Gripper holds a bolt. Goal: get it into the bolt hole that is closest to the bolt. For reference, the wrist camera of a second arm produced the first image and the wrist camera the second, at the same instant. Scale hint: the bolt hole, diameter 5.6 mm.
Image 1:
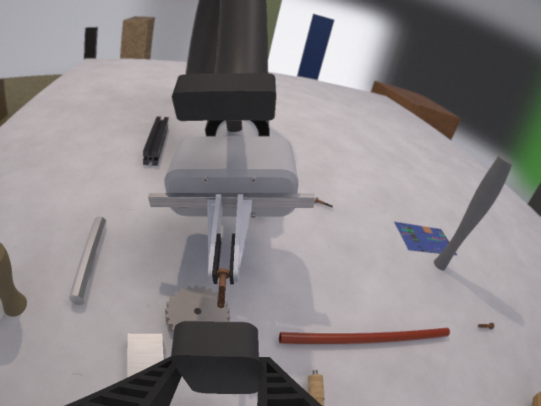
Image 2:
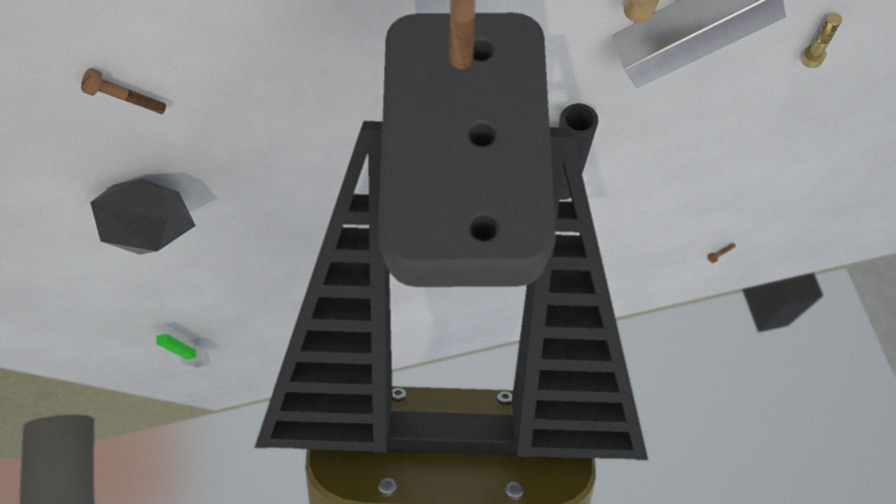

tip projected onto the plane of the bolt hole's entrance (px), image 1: (218,348)
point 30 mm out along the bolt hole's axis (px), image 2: (488,44)
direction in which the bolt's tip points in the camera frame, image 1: [0.04, 0.64, -0.76]
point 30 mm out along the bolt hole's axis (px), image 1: (229,296)
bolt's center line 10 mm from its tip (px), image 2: (462,21)
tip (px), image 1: (220,306)
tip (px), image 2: (460,59)
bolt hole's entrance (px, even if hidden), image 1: (227,347)
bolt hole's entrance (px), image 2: (482,133)
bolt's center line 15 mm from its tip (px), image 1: (222,283)
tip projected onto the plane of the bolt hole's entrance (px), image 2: (460,128)
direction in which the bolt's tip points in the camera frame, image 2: [0.00, 0.31, 0.95]
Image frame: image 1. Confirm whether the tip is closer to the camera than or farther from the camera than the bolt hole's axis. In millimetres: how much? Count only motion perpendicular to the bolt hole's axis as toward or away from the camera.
1.7 mm farther
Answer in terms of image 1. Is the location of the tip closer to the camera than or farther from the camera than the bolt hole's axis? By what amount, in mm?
1.7 mm farther
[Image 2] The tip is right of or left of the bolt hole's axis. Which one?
left
